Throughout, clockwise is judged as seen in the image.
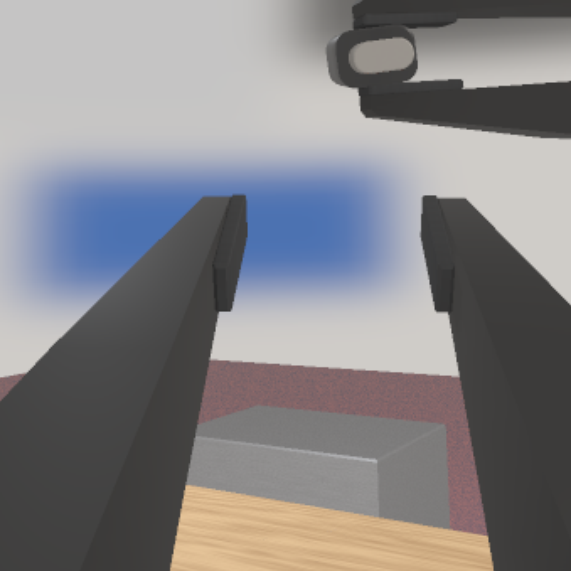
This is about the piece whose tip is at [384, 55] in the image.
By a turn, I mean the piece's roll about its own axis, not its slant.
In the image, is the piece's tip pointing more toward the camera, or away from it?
Toward
